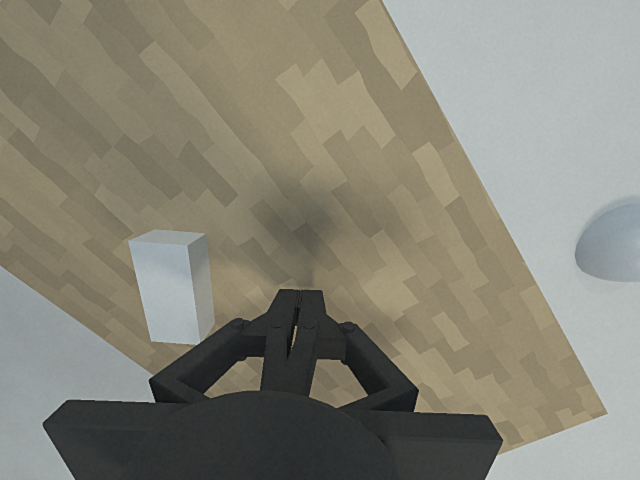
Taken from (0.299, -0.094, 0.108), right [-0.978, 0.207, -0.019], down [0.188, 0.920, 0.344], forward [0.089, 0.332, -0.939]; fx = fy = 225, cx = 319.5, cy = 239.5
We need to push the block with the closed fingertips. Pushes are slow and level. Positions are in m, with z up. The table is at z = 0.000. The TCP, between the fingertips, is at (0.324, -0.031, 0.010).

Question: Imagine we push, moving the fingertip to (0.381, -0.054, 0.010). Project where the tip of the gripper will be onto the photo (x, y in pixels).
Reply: (178, 277)

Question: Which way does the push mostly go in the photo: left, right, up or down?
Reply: left

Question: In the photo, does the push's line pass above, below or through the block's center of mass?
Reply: Above it

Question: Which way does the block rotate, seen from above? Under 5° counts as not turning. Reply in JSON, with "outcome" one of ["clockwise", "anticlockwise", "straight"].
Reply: {"outcome": "anticlockwise"}
